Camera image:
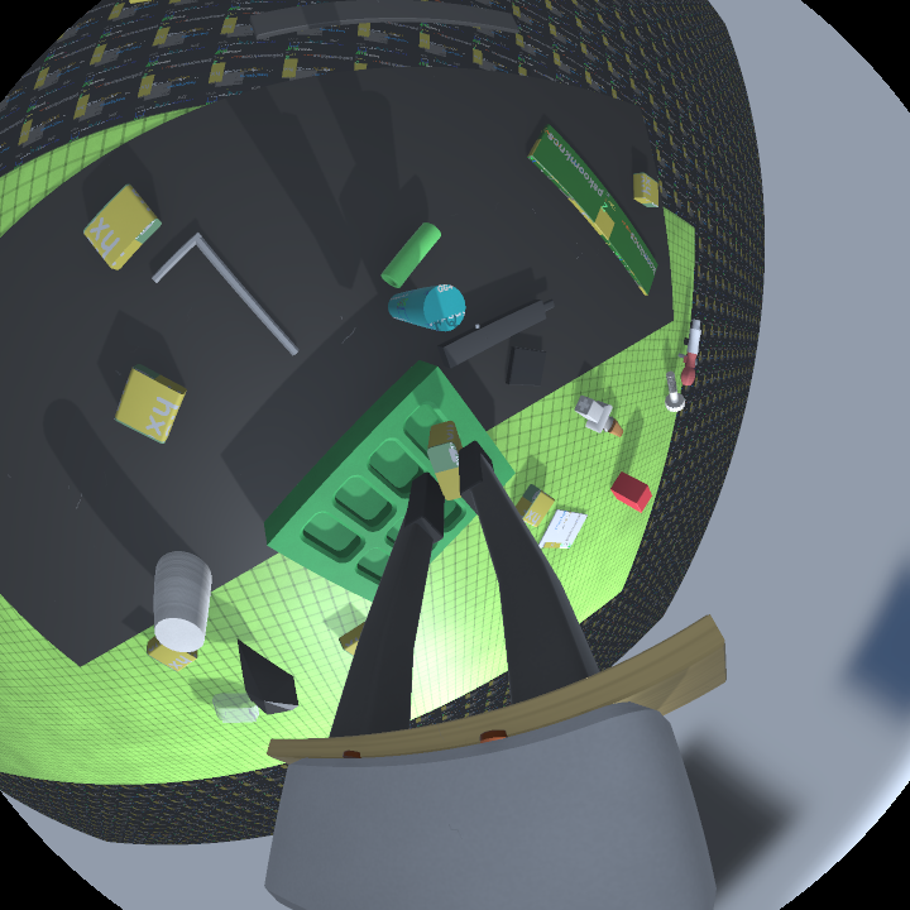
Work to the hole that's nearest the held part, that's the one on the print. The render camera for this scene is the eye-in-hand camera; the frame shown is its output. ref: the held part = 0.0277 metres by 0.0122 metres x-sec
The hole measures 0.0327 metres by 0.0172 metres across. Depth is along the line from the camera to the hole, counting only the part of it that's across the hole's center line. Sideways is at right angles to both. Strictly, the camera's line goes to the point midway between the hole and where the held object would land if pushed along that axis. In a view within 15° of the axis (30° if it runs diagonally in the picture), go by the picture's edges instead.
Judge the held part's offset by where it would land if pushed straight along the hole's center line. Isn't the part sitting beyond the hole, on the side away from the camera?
Yes
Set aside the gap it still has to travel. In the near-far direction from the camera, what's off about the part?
It's too far from the camera.
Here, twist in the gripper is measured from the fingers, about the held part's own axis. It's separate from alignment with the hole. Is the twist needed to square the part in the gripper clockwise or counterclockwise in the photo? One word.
counterclockwise
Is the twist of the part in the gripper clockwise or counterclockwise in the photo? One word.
clockwise
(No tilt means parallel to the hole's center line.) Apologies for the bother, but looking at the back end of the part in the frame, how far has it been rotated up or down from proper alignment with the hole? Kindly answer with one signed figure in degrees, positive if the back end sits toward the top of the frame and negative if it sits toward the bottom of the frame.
-21°
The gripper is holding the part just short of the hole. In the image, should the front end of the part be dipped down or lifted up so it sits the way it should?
down
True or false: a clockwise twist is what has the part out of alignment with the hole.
True
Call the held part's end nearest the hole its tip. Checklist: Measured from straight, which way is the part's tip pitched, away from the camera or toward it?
The tip is pitched 23° away from the camera.
